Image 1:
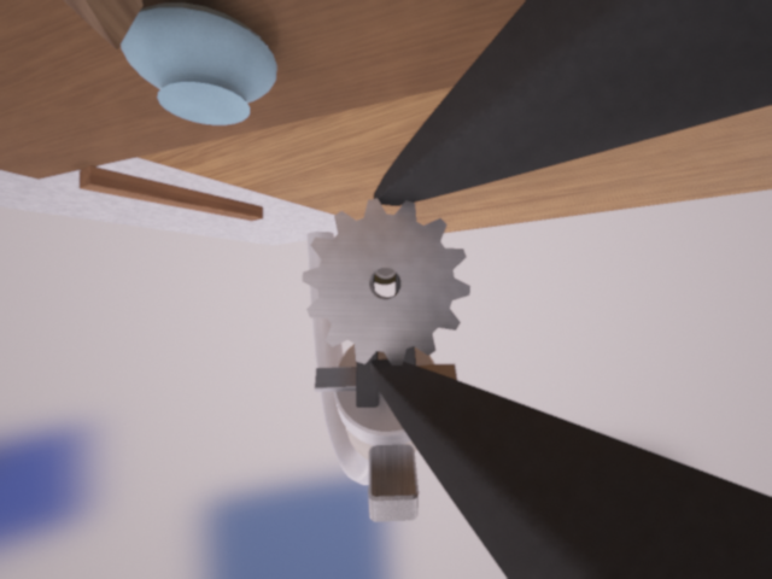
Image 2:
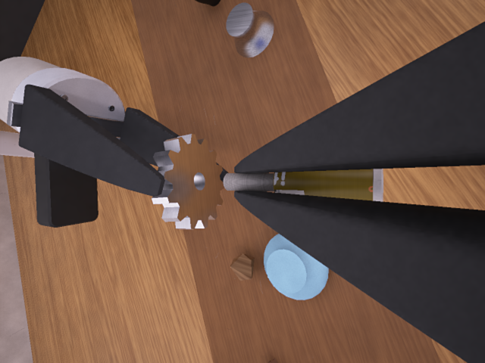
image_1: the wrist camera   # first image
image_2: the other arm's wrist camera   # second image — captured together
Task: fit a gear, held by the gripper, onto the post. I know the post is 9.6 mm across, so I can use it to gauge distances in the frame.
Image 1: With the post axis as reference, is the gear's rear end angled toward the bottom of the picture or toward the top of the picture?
down
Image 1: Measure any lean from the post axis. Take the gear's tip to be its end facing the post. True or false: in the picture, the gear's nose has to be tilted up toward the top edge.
False
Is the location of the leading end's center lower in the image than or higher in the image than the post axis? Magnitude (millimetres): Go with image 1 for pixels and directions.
lower, 6 mm
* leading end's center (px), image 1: (387, 281)
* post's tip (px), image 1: (385, 265)
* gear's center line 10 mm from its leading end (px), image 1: (385, 283)
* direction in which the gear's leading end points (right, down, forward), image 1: [0.07, -0.06, 1.00]
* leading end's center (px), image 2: (199, 181)
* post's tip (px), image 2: (227, 181)
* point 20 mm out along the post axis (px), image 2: (198, 181)
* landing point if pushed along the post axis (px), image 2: (221, 181)
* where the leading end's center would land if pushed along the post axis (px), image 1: (386, 280)
